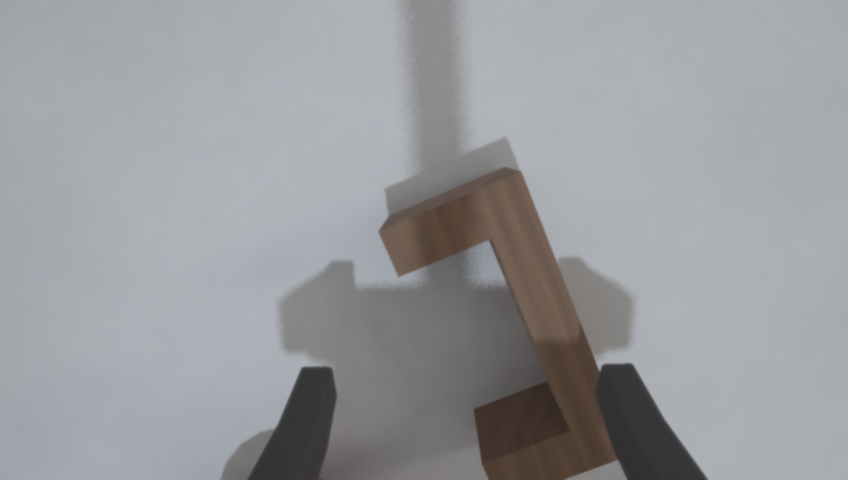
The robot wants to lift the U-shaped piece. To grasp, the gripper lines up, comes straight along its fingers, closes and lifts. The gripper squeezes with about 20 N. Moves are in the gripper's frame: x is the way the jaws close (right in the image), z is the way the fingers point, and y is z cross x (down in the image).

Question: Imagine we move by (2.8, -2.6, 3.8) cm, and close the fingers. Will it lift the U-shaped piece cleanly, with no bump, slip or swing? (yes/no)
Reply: no

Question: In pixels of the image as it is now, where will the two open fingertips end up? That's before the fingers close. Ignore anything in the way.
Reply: (443, 213) and (679, 209)

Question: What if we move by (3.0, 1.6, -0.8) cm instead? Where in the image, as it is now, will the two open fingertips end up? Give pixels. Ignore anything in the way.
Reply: (455, 446) and (715, 444)

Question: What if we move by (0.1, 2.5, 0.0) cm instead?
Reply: (349, 441) and (586, 439)

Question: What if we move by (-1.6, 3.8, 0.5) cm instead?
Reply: (300, 453) and (519, 451)

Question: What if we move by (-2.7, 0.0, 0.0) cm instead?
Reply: (228, 383) and (489, 381)

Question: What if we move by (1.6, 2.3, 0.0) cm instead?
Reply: (403, 436) and (644, 434)

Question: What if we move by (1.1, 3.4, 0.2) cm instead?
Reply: (387, 454) and (615, 452)

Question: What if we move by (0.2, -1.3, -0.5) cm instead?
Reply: (335, 361) and (624, 358)

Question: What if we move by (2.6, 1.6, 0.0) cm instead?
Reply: (438, 420) and (686, 418)
